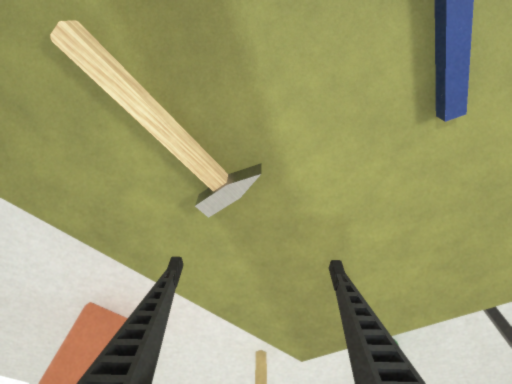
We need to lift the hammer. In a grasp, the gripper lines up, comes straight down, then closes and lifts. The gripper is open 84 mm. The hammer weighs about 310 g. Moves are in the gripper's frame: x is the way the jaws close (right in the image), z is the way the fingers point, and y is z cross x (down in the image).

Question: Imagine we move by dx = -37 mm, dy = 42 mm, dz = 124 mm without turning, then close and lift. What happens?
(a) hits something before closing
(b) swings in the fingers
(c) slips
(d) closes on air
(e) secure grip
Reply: d
